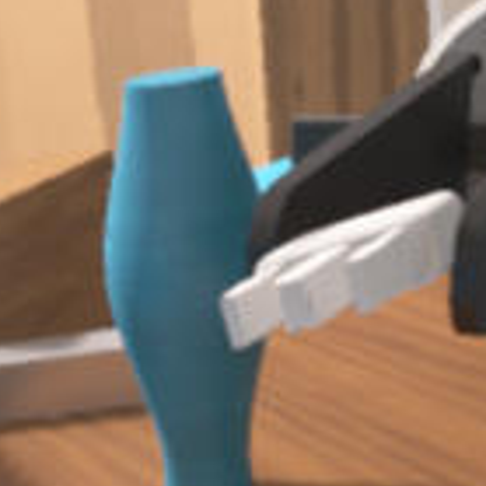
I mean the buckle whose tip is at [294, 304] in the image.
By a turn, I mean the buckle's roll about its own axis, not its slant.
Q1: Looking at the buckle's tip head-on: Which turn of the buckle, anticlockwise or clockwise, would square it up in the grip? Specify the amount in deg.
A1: clockwise, 18.6°
